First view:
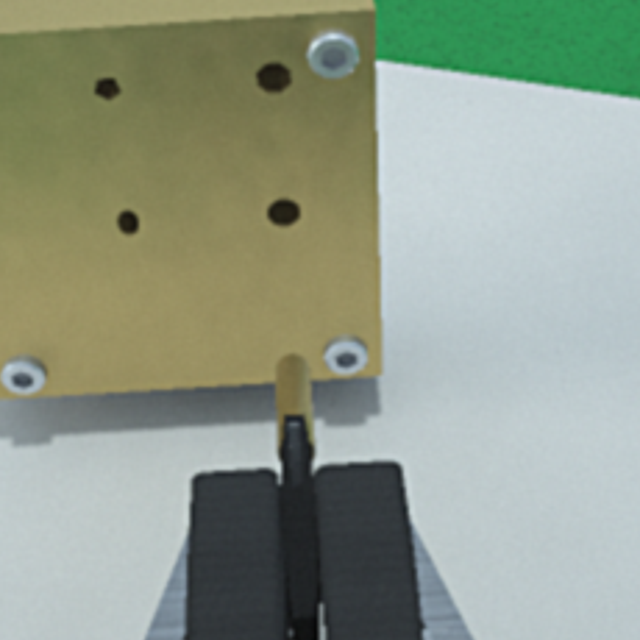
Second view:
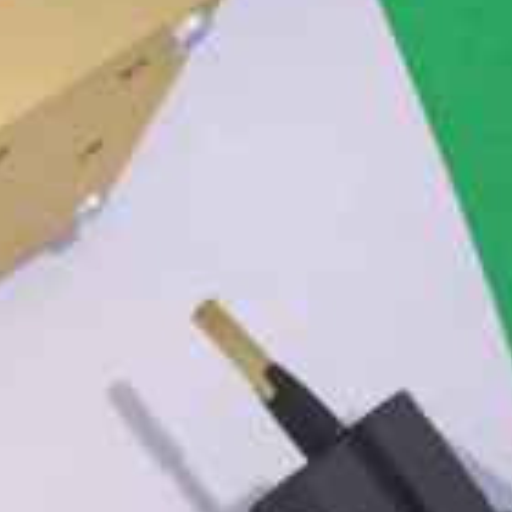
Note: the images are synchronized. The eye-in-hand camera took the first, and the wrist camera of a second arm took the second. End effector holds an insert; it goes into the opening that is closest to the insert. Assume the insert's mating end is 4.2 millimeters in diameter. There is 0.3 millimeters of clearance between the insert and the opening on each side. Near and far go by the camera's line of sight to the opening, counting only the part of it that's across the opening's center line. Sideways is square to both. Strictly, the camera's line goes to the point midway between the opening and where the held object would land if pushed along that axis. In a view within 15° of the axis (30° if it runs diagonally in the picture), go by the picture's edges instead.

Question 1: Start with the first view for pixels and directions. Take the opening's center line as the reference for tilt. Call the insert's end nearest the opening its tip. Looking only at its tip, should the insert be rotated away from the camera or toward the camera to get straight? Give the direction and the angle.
Toward the camera, 9°

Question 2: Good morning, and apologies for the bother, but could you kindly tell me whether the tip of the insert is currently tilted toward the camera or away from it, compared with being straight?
Away

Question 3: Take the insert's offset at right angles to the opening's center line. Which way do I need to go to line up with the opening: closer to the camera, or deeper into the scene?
Closer to the camera.
